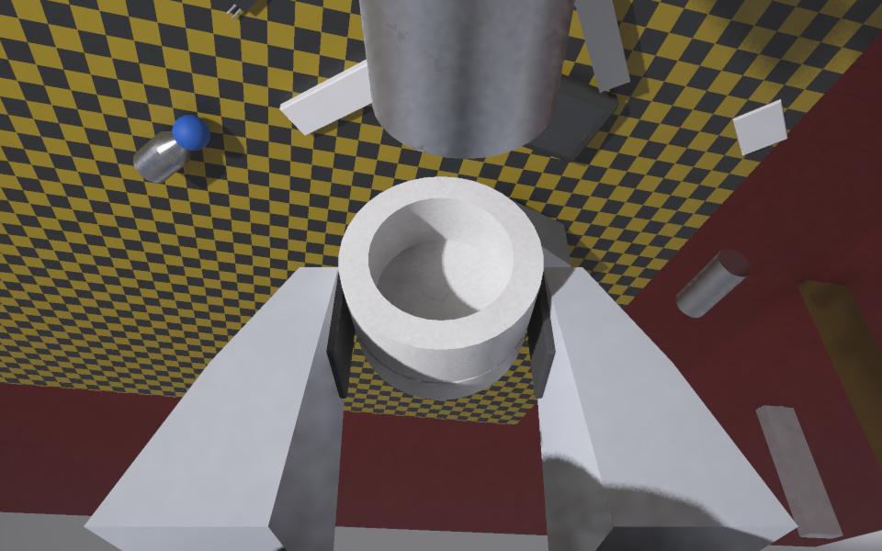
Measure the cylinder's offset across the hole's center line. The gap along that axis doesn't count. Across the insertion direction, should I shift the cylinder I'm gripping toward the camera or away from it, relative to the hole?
I should shift it toward the camera.
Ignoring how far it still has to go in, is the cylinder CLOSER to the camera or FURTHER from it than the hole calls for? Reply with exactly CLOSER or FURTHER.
FURTHER
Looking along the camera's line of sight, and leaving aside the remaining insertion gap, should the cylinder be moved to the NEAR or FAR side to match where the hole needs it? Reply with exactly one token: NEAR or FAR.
NEAR
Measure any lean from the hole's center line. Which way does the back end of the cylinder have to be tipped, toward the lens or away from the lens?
Toward the lens
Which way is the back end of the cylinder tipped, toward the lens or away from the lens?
Away from the lens
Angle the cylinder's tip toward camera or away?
away
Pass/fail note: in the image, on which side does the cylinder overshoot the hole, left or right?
Right
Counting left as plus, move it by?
3 mm
